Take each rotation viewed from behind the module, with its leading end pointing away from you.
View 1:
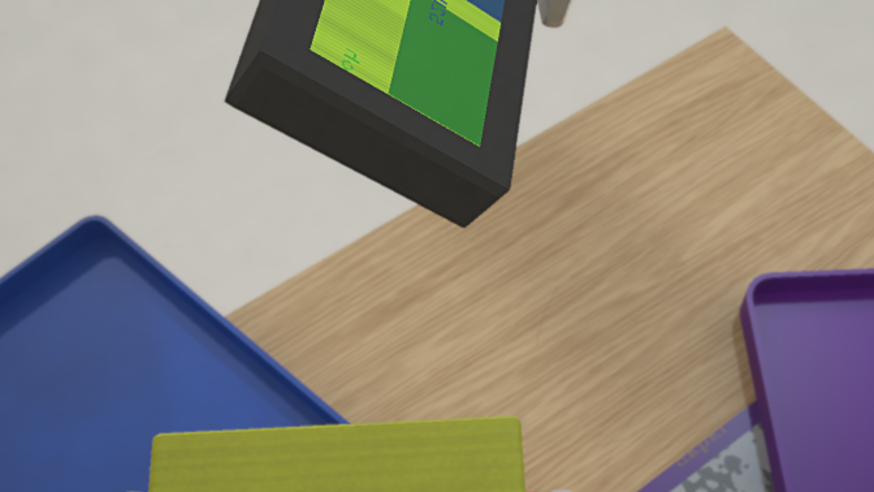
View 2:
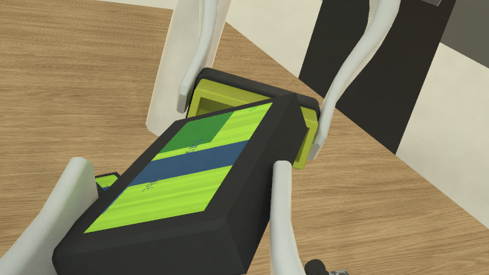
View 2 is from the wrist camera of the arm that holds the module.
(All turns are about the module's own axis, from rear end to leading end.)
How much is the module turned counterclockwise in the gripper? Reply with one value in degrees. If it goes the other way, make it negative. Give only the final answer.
18
